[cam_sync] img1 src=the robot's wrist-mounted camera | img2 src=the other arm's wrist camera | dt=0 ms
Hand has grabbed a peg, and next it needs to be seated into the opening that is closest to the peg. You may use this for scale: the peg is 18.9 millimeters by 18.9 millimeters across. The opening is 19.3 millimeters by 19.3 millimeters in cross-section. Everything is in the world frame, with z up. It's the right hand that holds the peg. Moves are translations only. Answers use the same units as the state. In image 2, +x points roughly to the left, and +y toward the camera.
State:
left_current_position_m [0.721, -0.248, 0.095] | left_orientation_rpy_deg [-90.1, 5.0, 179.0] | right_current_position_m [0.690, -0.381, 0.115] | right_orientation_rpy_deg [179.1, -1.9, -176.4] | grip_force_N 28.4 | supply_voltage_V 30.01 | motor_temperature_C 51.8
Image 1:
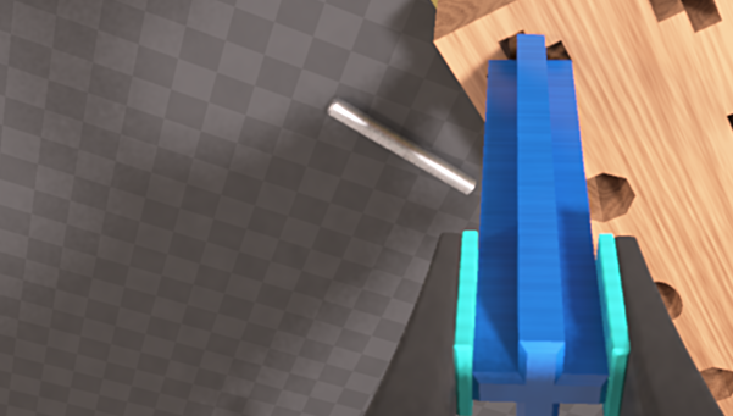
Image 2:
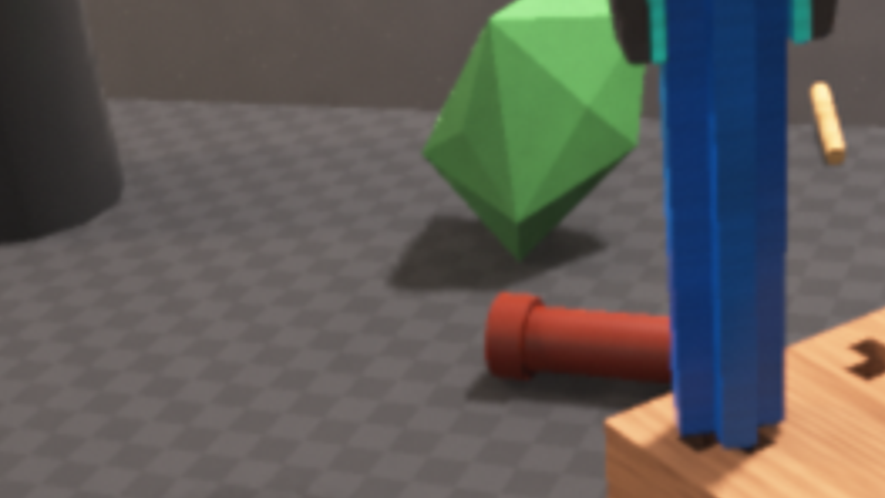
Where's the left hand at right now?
[0.721, -0.248, 0.095]
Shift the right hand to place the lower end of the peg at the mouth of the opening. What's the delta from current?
[0.000, 0.000, 0.000]
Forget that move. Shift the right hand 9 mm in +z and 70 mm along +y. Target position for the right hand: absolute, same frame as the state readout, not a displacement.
[0.690, -0.311, 0.124]
